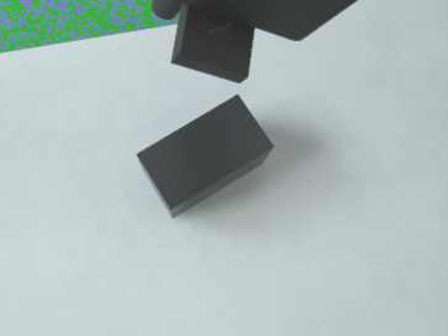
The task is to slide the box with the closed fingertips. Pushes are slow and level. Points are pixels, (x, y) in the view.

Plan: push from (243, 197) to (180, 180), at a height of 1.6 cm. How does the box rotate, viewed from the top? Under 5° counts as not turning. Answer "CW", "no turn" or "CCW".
CW
